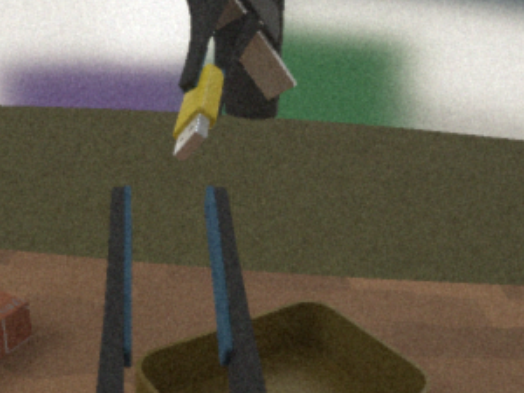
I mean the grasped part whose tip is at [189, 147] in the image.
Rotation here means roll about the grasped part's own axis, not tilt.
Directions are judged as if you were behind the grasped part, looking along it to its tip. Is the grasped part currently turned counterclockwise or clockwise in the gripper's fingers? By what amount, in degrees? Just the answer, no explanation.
clockwise, 18 deg
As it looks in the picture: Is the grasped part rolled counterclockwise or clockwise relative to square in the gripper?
counterclockwise
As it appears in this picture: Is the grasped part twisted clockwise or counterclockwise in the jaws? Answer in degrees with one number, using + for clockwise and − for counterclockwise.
-18
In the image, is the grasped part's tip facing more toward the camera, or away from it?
toward
